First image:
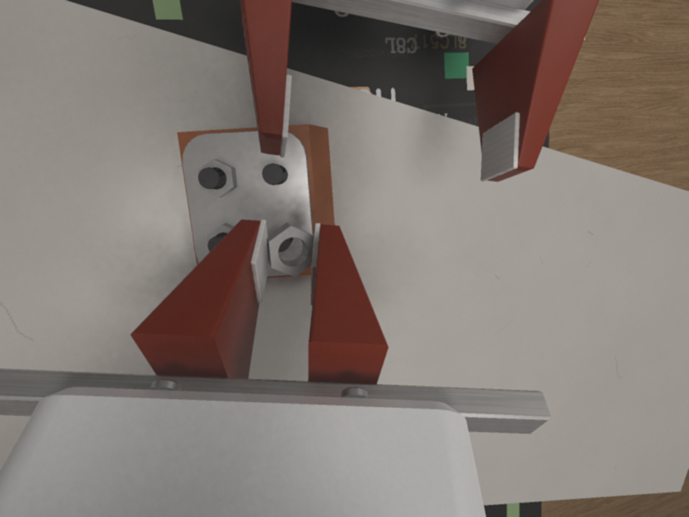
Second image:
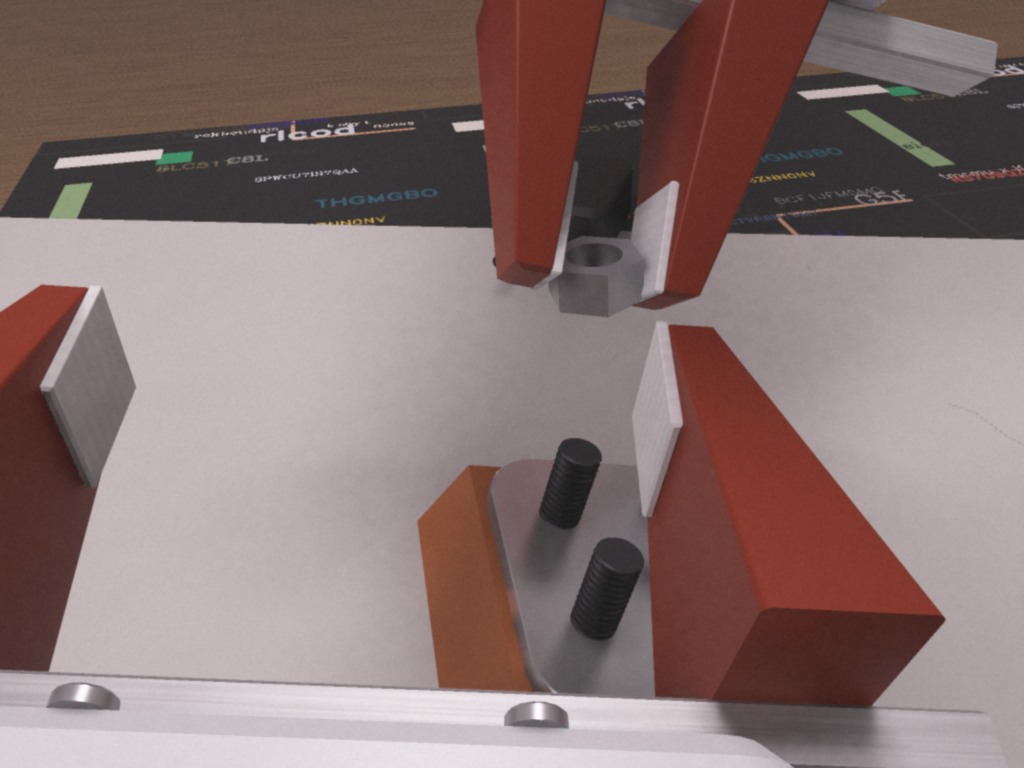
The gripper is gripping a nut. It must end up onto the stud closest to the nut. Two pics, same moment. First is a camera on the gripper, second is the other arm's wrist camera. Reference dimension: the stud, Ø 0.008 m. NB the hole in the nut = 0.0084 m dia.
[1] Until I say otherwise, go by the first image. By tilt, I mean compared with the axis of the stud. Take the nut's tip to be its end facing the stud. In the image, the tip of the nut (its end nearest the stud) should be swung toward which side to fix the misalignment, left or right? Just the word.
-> right

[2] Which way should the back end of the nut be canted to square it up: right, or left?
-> It should be canted left.

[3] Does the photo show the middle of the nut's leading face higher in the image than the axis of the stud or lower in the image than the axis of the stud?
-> higher

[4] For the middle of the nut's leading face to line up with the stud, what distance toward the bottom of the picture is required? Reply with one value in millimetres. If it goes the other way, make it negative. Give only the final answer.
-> 4
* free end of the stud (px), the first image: (279, 242)
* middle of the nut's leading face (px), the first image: (288, 246)
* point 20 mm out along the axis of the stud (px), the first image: (271, 252)
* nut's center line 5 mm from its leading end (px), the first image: (292, 250)
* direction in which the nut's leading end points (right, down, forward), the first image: [-0.33, -0.23, 0.92]
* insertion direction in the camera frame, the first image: [-0.04, -0.20, 0.98]
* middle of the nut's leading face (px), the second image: (595, 296)
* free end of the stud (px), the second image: (581, 450)
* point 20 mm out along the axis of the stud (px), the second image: (613, 354)
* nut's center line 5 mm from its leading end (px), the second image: (594, 266)
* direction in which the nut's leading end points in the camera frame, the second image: [0.07, 0.84, 0.54]
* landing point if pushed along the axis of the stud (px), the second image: (545, 460)
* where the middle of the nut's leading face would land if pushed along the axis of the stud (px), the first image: (298, 232)

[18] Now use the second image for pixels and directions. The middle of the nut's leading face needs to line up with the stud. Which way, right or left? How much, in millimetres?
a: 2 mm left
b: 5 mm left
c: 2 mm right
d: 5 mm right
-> d

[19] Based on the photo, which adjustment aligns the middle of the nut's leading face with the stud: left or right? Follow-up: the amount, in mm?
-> 5 mm right
